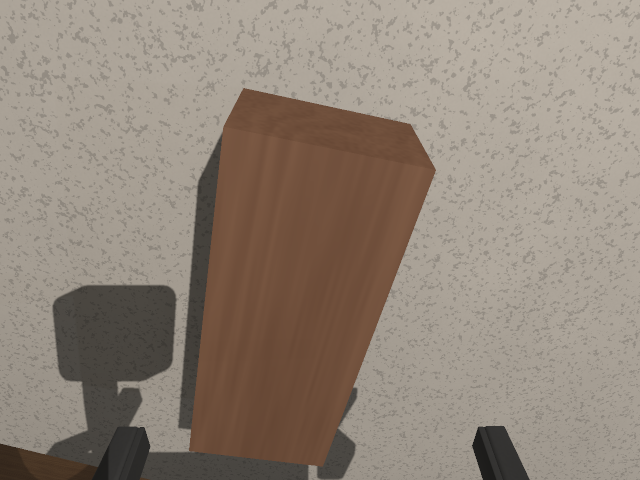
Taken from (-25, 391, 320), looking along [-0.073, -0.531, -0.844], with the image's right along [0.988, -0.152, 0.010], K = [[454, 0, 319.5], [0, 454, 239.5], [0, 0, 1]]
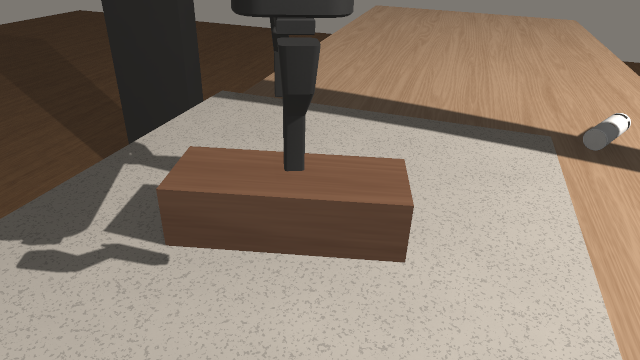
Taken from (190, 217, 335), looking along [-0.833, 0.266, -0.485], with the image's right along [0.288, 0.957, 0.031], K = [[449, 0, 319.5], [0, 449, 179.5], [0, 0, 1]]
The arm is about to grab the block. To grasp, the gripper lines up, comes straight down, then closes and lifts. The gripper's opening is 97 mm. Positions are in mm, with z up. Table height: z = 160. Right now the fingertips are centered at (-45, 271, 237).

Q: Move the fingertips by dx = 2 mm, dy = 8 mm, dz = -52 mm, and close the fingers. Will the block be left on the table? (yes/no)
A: no

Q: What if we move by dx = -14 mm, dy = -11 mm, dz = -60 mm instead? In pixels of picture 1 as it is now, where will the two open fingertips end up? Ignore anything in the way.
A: (170, 327) and (398, 328)

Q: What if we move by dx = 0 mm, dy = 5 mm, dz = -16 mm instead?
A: (158, 380) and (459, 380)
